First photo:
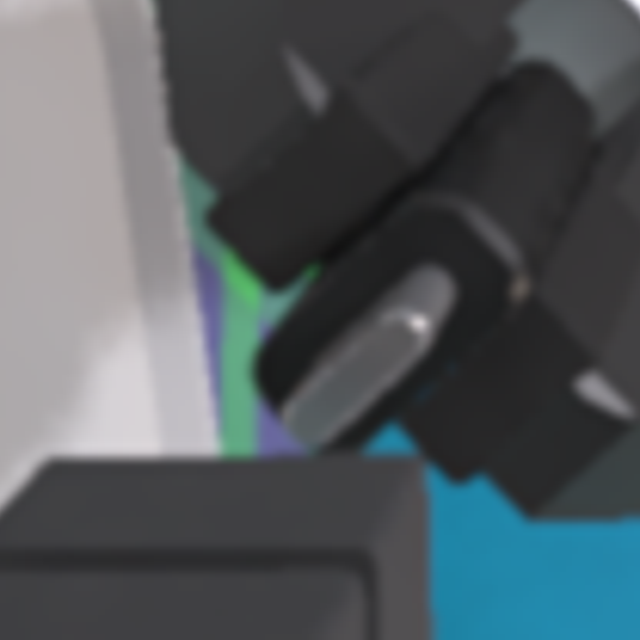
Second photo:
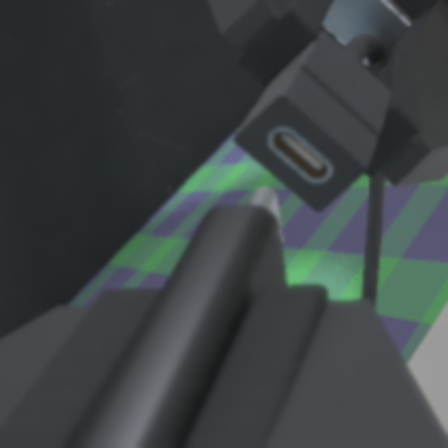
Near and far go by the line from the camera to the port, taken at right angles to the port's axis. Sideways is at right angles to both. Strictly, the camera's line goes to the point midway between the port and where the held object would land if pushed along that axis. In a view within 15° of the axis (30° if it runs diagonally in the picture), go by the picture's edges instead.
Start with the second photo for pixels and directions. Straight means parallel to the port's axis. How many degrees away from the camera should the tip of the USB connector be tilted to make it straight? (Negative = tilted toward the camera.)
2°
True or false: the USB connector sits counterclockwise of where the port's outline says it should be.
False.
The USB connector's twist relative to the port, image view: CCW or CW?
CW
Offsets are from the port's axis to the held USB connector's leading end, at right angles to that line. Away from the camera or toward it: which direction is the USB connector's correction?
Away from the camera.
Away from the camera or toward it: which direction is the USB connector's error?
Toward the camera.
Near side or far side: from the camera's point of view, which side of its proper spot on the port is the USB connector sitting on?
Near side
